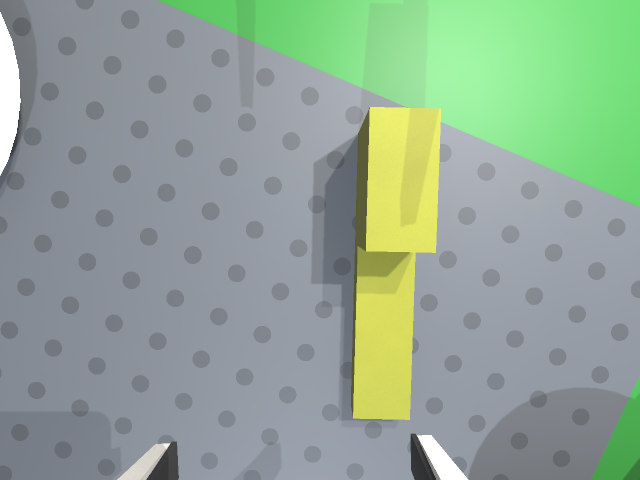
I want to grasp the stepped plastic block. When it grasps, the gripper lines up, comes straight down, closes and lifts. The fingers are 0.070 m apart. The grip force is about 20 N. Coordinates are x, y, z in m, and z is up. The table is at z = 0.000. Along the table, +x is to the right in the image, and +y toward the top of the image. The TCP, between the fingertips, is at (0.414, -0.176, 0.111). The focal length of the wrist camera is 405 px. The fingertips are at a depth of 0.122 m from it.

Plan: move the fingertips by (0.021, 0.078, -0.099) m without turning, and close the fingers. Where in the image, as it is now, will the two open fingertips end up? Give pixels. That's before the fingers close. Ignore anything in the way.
(279, 209) and (410, 204)

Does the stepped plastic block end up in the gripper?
No
